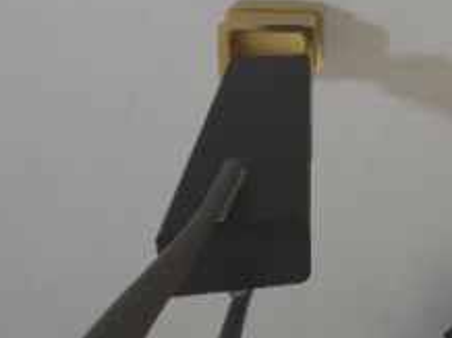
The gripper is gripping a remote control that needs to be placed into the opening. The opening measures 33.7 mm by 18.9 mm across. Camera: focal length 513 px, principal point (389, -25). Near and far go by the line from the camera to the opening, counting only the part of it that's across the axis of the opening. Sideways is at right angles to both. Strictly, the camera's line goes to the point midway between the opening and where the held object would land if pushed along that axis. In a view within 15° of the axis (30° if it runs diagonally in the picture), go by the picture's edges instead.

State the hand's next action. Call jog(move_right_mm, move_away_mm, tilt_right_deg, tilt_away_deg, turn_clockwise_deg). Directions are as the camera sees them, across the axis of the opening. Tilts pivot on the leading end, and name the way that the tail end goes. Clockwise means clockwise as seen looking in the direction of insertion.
jog(-6.2, 3.4, -6, 1, 2)

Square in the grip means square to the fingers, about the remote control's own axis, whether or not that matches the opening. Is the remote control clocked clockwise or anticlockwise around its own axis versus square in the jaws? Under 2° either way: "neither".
clockwise

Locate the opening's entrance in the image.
(265, 53)

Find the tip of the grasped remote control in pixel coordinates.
(271, 75)

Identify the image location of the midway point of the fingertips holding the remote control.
(248, 203)

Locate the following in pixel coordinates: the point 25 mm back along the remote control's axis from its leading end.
(265, 104)

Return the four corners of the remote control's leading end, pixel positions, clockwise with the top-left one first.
(228, 57), (311, 53), (312, 93), (230, 97)

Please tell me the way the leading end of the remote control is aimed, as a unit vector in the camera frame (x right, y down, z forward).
[-0.14, -0.22, 0.96]

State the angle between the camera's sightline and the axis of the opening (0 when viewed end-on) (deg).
22

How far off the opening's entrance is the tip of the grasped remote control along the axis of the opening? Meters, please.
0.026 m

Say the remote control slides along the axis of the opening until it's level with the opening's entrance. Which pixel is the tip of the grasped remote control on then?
(281, 53)

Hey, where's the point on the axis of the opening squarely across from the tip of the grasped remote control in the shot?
(253, 75)
